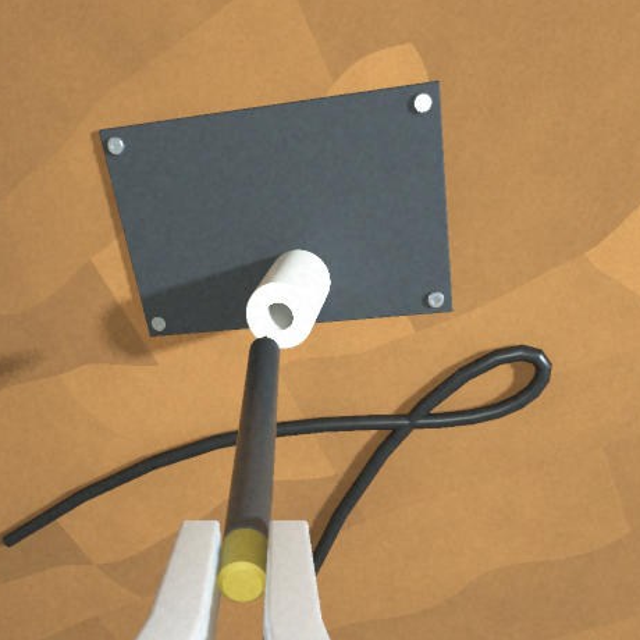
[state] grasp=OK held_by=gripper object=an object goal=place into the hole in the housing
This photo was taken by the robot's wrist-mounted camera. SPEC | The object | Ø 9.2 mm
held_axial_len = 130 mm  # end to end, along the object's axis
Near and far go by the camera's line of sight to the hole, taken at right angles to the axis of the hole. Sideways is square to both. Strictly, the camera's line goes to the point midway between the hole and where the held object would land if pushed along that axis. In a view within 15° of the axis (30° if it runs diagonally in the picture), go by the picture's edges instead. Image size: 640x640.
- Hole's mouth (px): (279, 316)
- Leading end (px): (266, 336)
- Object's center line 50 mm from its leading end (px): (259, 402)
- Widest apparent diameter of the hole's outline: 29 px
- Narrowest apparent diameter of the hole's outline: 27 px
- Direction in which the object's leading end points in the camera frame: [0.00, -0.52, 0.86]
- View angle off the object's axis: 20 degrees
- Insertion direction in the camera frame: [0.18, -0.53, 0.83]
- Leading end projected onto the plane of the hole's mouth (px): (279, 314)
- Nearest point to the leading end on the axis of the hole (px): (266, 339)
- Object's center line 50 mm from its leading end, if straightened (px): (226, 405)
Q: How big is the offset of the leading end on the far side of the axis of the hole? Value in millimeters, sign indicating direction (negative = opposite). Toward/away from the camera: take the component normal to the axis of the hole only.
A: -1
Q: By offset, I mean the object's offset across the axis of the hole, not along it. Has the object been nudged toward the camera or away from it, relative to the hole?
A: Toward it
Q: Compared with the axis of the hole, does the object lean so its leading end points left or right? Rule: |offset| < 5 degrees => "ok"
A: Left
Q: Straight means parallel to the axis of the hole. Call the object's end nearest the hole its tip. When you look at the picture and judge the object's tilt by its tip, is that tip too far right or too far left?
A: The tip is too far left.
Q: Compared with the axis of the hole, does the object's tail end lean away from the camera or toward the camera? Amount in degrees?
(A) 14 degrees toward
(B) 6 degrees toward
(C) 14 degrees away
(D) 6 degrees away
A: B
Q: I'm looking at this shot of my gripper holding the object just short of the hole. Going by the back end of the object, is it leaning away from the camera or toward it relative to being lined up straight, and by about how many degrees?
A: Toward the camera, 6°
